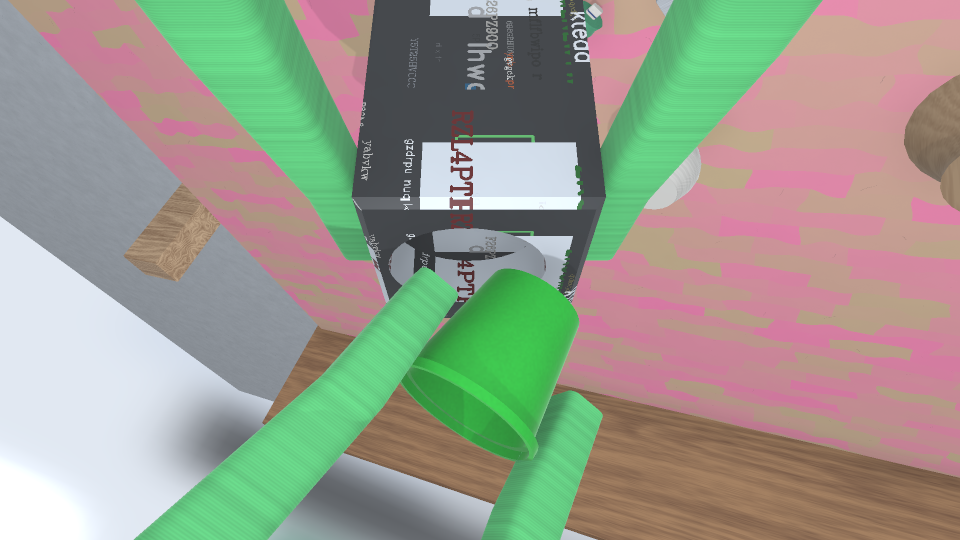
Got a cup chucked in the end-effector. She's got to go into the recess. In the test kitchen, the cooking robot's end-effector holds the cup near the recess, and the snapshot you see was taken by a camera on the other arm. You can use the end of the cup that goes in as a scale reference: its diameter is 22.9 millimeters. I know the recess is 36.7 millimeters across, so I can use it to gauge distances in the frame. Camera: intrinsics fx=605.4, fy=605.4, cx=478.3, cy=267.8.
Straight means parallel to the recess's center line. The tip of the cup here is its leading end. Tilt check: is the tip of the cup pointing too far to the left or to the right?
right
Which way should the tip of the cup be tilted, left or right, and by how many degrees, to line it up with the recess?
Left, 32 degrees
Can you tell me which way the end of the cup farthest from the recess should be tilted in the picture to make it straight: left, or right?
Right
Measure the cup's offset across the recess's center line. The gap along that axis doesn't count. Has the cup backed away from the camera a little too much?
Yes
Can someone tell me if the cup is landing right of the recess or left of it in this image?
It's landing right of it.
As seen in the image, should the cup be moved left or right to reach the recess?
Left
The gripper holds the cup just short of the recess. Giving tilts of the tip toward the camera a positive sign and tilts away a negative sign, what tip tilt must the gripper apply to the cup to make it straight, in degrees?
+5°
